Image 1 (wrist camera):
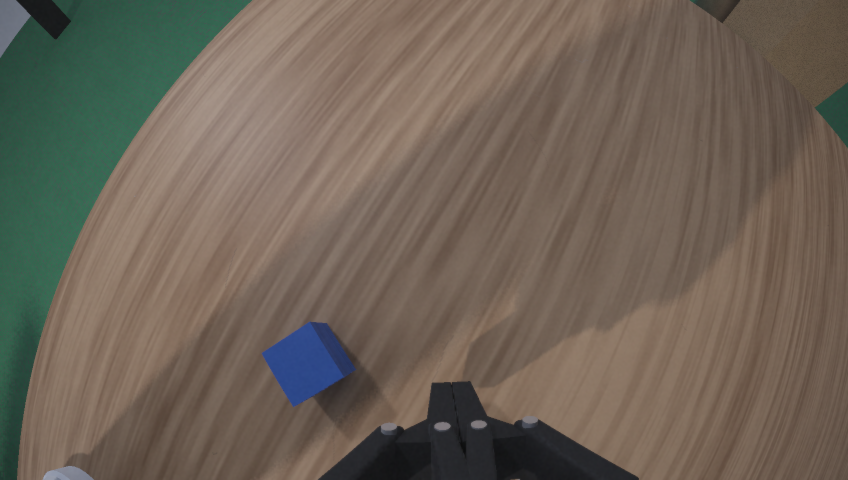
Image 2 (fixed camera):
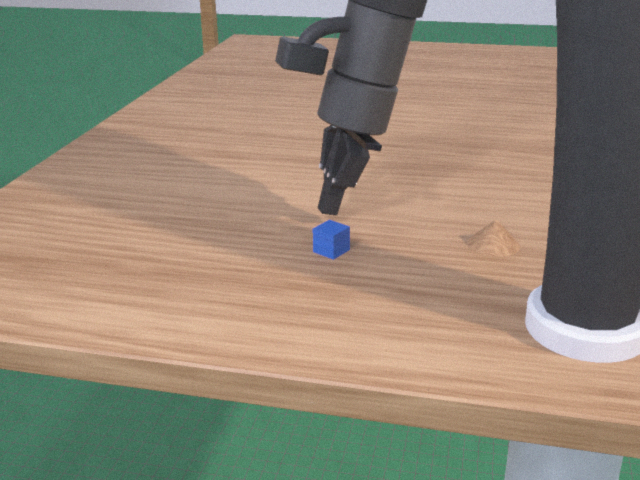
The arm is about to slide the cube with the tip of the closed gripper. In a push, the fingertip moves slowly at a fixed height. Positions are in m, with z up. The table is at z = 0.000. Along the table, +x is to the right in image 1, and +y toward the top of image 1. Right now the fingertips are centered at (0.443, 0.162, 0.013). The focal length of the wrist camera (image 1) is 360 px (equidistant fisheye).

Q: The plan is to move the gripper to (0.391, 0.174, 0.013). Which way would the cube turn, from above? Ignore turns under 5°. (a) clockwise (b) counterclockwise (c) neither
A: c

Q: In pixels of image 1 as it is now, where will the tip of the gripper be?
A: (321, 367)

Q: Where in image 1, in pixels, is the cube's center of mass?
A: (310, 362)

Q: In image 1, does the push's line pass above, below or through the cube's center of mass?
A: Through it

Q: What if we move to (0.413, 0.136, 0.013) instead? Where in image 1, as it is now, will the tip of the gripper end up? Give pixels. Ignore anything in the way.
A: (376, 458)

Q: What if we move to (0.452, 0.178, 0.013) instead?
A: (476, 358)

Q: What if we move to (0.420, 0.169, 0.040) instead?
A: (385, 395)
